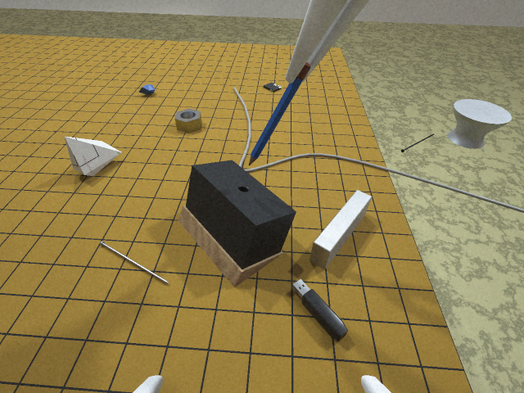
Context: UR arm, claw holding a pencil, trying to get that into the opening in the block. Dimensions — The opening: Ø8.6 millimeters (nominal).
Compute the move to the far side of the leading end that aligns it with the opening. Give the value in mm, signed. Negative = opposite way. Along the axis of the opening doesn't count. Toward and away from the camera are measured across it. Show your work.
Leading end at [249, 165], opening at [243, 188]
Gap along the axis ≈ 22.6 mm
Pushed straight in, it lands at [242, 189]
Its miss has a component of 1.2 px to the near side
Scale that way ≈ 0.61 px/mm
Offset = 1.2 / 0.61 = 2.0 mm
Final answer: +2.0
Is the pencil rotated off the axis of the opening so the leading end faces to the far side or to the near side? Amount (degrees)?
far side, 15 deg
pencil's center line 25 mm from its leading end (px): [262, 142]
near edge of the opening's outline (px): [243, 191]
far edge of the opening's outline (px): [244, 186]
